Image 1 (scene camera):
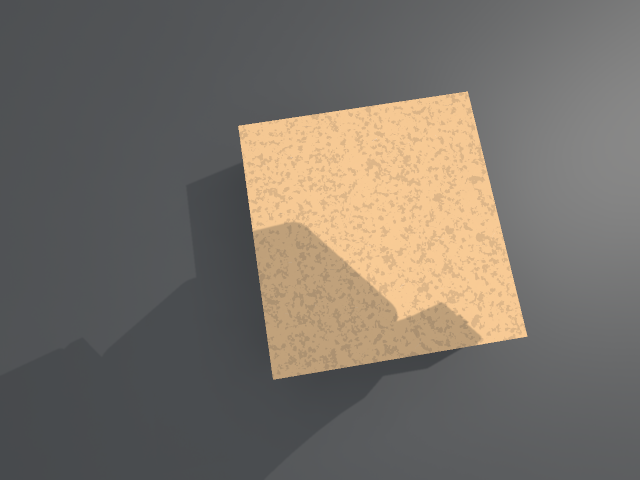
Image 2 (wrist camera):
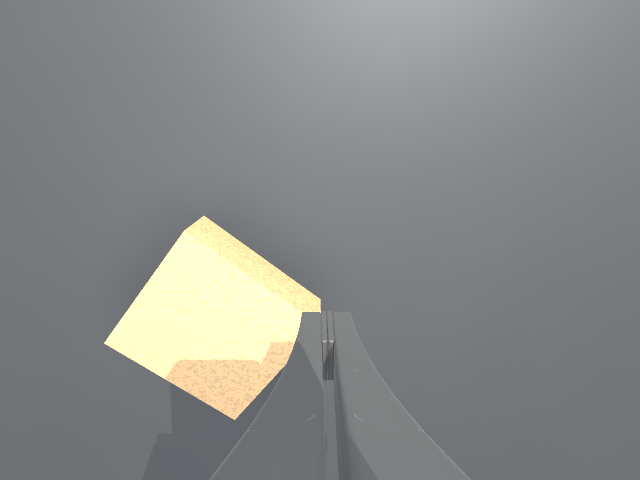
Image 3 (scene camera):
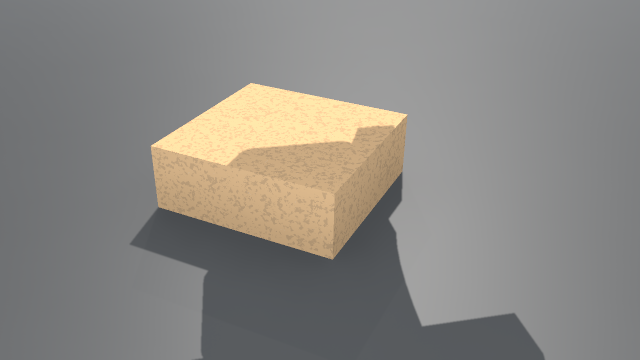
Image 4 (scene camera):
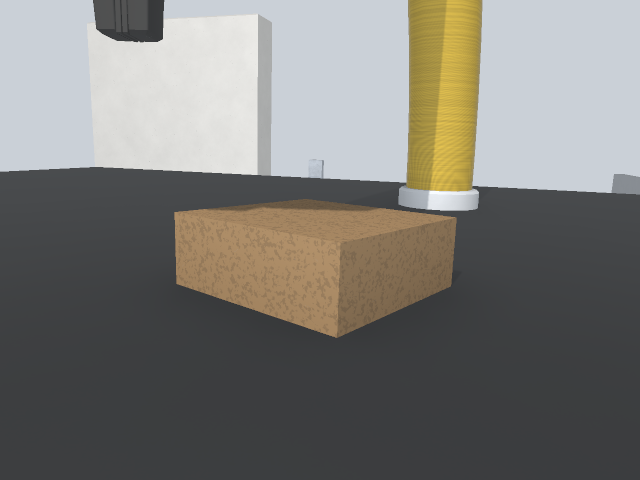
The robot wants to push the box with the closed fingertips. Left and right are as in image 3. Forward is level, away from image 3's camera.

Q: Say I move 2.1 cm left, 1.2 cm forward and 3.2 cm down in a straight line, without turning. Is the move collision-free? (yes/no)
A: yes
